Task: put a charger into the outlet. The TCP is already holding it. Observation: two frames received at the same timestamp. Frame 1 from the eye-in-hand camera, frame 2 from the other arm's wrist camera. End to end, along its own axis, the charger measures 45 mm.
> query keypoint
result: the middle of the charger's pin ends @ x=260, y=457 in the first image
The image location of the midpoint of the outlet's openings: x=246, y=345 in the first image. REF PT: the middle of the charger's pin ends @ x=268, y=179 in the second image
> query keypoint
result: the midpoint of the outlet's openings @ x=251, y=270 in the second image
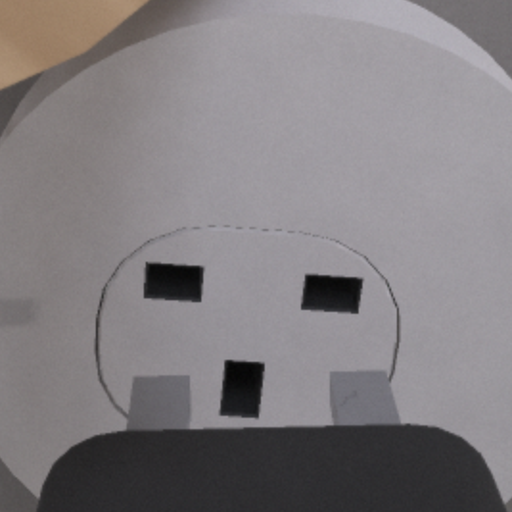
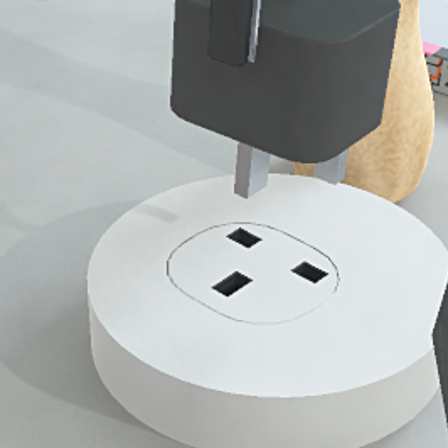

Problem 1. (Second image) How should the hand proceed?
Swing the charger's tail end 2.4° to the left and 2.8° nearer to the camera, pivoting on its tip. Twist it 6.2° clockwise, as seen from its tail end. Move the charger 2.7 mm to the left and 2.1 mm nearer to the camera. Then guide it straight in.
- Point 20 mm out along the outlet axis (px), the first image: x=250, y=444
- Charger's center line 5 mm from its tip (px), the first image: x=262, y=486
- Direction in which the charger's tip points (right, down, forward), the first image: [0.00, -0.30, 0.95]
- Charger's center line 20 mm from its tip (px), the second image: x=276, y=102
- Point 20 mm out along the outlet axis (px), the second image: x=255, y=204
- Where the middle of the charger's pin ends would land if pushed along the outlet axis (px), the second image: x=262, y=266
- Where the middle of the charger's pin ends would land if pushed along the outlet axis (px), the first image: x=254, y=326

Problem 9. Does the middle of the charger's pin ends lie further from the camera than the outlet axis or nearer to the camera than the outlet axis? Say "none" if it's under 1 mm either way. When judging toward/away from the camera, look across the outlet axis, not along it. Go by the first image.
Nearer

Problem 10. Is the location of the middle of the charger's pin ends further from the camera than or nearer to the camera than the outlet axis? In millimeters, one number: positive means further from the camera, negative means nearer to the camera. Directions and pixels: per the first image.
-3.2
